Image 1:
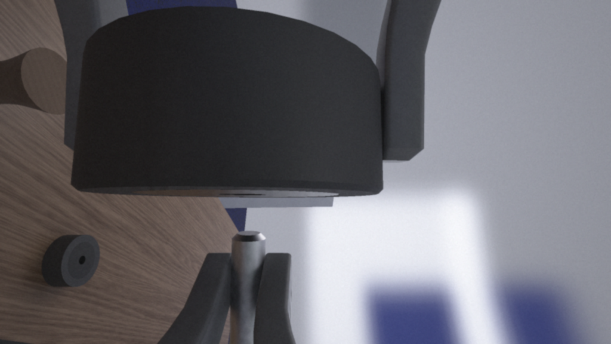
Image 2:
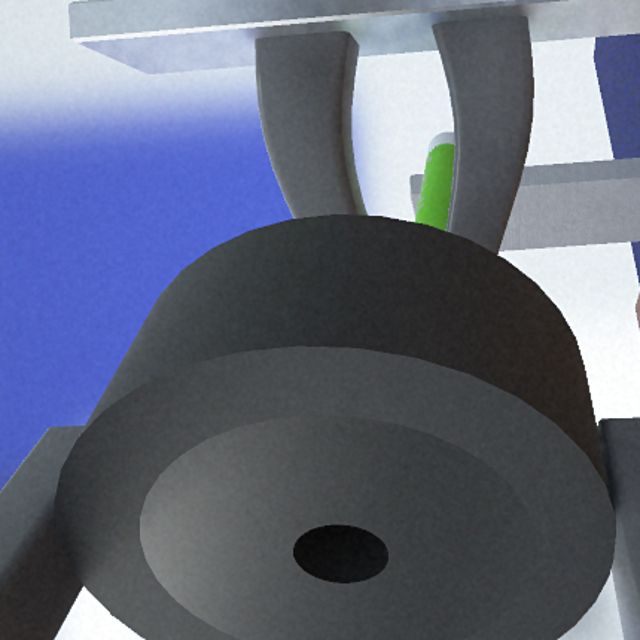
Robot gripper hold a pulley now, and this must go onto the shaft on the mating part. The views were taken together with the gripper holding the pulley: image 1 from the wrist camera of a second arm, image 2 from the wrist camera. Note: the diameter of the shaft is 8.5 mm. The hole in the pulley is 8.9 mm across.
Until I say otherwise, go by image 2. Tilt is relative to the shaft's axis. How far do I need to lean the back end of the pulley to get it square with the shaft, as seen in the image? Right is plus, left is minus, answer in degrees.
-2°

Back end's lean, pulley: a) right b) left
a

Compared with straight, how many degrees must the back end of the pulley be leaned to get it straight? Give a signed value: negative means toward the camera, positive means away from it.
-5°

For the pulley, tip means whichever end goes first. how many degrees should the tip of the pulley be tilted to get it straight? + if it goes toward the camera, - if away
-5°

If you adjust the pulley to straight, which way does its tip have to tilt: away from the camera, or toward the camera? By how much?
Away from the camera, 5 degrees

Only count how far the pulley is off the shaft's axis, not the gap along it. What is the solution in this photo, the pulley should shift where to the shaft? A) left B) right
B

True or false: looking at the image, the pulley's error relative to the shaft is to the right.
False

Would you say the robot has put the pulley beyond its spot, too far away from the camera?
No
